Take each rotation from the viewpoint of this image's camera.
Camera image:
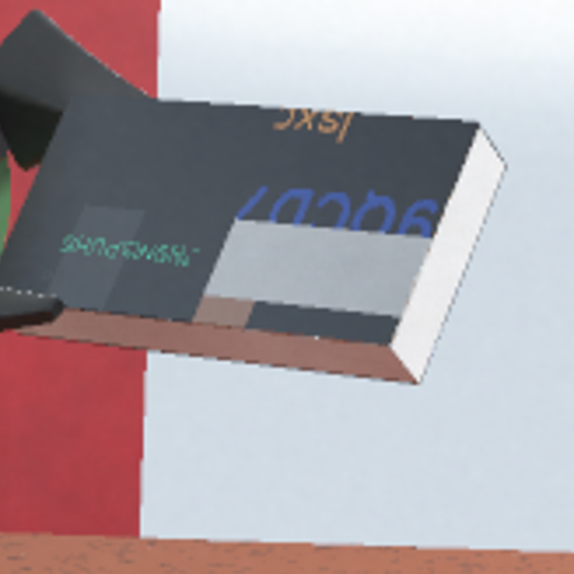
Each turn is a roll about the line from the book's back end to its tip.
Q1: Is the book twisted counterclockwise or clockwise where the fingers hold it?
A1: counterclockwise
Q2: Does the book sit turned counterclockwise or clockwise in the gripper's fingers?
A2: counterclockwise
